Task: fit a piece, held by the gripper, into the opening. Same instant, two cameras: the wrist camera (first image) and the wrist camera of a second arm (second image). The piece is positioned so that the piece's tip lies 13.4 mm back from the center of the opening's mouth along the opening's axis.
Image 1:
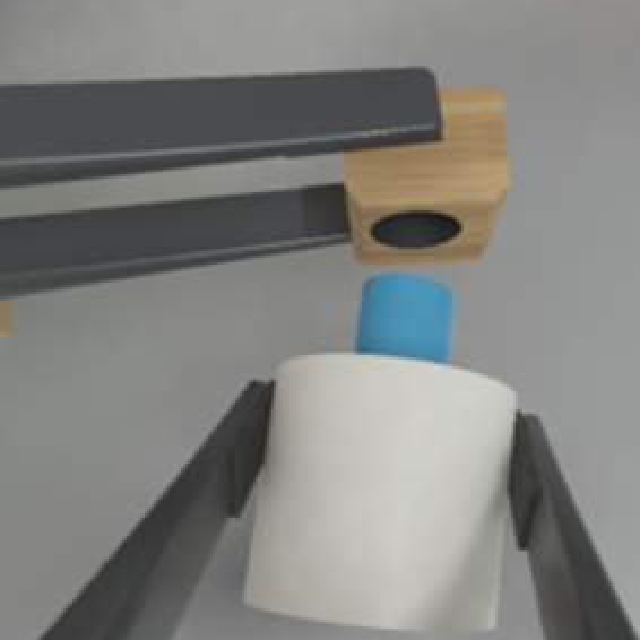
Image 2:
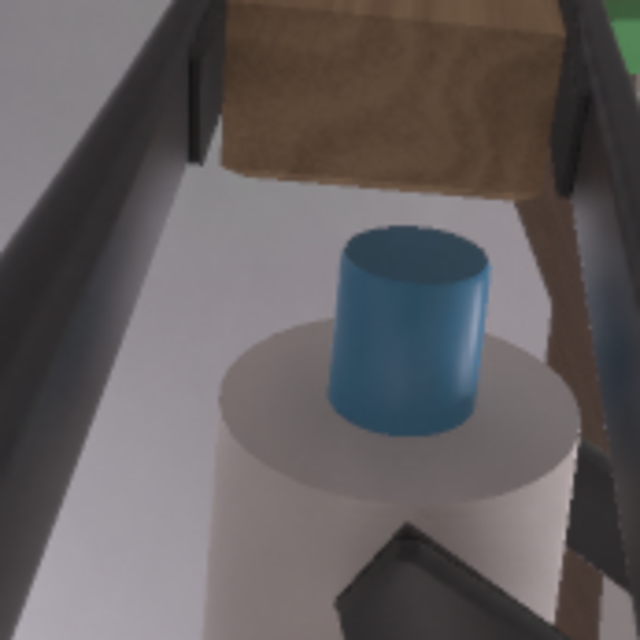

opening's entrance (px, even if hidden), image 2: (409, 147)
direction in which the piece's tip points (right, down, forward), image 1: [0.11, -0.98, 0.16]
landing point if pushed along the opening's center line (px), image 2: (427, 157)

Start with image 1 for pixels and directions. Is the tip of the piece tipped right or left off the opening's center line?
right

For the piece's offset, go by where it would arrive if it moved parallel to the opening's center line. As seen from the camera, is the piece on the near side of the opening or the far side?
near

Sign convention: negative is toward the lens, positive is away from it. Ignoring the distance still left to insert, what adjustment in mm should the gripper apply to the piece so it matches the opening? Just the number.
2.4

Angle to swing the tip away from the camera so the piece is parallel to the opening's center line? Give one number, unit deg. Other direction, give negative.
-1
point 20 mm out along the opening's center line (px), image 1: (421, 326)
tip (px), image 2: (416, 253)
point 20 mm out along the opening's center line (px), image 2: (394, 287)
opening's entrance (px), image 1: (415, 230)
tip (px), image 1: (409, 291)

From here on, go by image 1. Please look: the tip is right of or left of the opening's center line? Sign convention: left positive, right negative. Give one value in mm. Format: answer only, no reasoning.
1.9

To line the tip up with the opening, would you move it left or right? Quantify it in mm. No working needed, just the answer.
right, 1.9 mm
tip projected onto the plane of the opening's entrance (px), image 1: (405, 226)
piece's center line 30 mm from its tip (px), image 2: (394, 473)
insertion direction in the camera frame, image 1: [-0.06, -0.99, 0.15]
